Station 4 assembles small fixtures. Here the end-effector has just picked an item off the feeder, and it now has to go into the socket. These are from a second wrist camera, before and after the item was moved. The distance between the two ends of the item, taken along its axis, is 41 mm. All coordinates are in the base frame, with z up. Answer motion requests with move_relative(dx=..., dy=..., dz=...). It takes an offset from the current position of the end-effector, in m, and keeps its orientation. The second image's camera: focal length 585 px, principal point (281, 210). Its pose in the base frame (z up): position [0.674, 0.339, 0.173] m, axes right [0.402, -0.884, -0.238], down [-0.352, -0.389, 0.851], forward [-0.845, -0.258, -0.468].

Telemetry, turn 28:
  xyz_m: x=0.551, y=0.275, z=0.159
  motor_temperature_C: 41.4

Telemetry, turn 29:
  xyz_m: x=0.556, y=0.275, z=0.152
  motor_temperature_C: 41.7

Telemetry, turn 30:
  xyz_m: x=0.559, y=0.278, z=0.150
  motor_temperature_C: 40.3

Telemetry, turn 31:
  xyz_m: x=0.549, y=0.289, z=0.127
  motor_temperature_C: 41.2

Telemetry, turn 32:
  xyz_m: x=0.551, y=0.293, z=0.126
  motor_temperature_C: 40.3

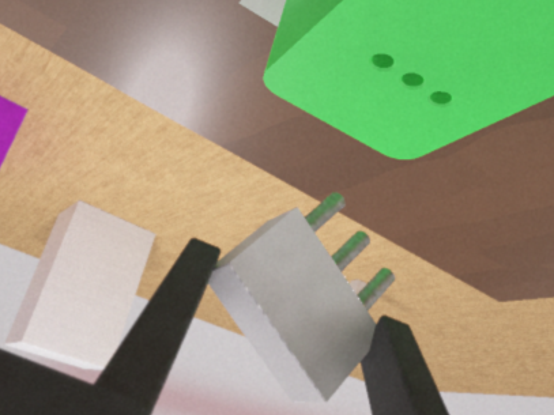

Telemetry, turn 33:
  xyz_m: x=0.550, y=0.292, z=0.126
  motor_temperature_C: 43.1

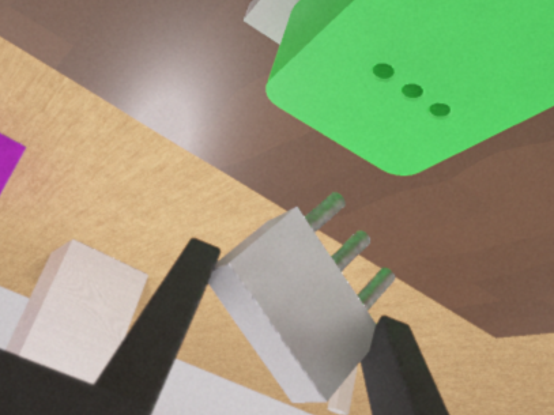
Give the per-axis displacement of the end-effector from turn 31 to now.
x=0.001, y=0.003, z=-0.001

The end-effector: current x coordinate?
0.550 m

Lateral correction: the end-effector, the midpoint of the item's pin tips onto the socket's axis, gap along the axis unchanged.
move_relative(dx=-0.002, dy=-0.008, dz=0.000)

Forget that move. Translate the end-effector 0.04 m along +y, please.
move_relative(dx=0.000, dy=0.040, dz=0.000)

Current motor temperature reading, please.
43.1 C
